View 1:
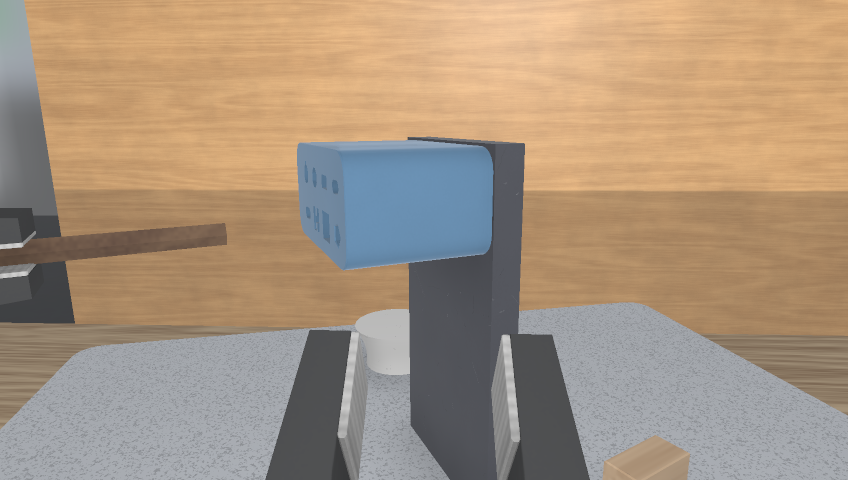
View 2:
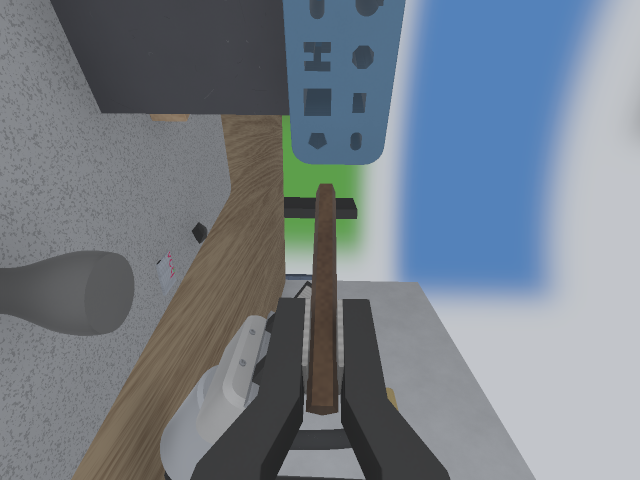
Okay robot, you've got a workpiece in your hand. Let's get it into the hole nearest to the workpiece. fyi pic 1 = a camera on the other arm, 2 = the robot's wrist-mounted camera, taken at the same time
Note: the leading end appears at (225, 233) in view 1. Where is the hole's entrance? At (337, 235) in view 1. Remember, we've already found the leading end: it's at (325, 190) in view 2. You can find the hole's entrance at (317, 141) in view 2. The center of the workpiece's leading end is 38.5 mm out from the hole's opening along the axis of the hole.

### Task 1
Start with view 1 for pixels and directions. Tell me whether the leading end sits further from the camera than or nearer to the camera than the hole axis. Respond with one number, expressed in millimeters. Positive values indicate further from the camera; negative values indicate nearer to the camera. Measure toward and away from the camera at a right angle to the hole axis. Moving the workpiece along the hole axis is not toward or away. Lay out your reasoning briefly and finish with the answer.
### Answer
View 1: leading end at (225, 233), hole at (337, 235)
View 2: leading end at (325, 190), hole at (317, 141)
Let g be the gap along the axis, d the offset away from view 1's camera, and s the offset downward in view 1
s ≈ -4.1 mm
In view 1 it looks 37.3 mm out along the axis: 0.97 g + 0.23 d = 37.3
In view 2 it looks 17.9 mm out along the axis: 0.47 g - 0.85 d + 0.23 s = 17.9
Solving: g = 38.6 mm, d = -0.8 mm
Answer: -0.8
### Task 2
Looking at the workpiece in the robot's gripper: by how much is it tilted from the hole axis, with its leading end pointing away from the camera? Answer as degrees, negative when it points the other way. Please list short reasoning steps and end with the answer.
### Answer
Leading end at (225, 233)
50 mm back along its center line: (50, 249)
If it were straight, that would be at (51, 247)
The difference has a component of 2.1 px nearer to the camera
At about 0.86 px/mm, that's 2.1 / 0.86 = 2.4 mm
Its back end leans asin(2.4 / 50) = 3° that way, so its leading end points further from the camera
Answer: 3
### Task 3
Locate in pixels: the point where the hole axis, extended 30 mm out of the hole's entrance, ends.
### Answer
(252, 242)
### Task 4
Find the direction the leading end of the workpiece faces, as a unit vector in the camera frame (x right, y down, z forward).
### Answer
[0.90, -0.10, 0.43]
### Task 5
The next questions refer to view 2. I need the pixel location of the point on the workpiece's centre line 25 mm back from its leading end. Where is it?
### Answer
(325, 237)
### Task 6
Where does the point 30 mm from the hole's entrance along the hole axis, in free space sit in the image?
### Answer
(315, 177)
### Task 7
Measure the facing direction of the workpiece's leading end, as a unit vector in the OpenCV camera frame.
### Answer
[0.02, -0.73, 0.68]
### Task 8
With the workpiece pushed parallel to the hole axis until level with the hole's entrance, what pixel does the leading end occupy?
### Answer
(326, 141)
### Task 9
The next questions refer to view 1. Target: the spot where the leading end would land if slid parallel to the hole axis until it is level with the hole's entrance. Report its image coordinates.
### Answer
(336, 224)
